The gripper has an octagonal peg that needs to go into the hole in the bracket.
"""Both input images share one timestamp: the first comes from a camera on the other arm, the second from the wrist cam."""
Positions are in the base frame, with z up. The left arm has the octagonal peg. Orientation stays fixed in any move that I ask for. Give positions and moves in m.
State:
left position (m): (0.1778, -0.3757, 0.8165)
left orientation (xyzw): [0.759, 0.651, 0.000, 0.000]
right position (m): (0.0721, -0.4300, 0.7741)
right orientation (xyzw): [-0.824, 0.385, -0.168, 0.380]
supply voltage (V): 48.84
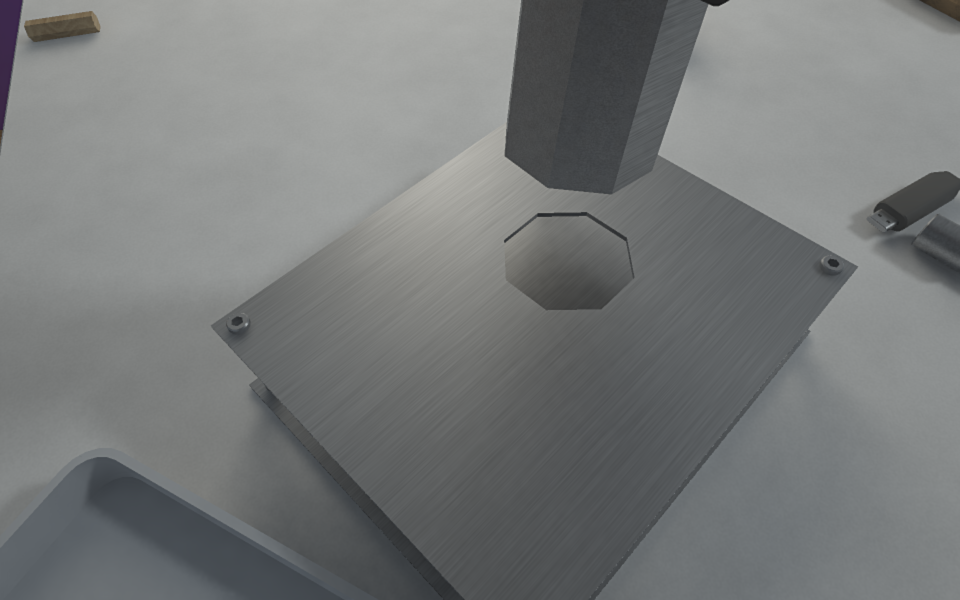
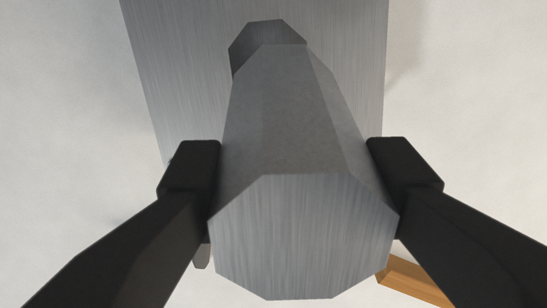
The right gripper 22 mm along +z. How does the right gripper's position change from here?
(0.0000, 0.0000, 0.0220)
